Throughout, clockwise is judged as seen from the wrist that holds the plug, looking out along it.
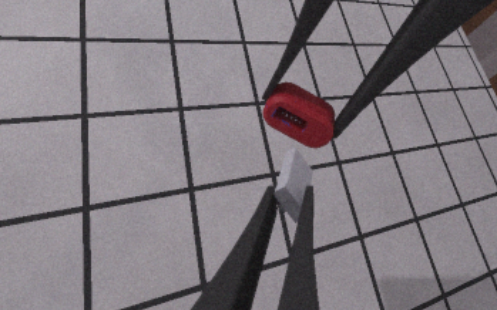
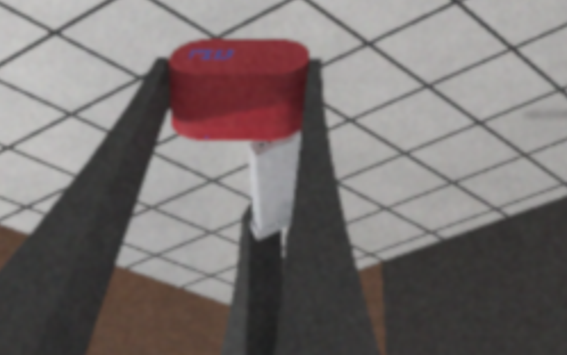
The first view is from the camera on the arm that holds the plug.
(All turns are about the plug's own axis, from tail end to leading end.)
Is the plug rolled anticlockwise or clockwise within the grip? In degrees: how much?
30° anticlockwise
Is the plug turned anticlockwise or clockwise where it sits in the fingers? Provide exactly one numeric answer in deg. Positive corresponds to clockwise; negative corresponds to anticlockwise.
-30
